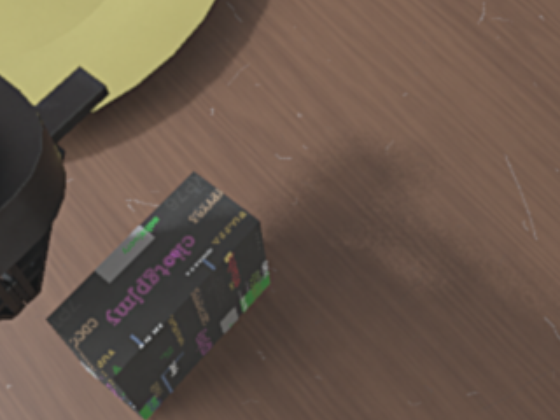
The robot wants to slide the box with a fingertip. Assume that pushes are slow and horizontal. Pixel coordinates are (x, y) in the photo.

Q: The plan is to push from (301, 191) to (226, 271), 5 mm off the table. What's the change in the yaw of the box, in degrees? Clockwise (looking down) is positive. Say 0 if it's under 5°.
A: 0
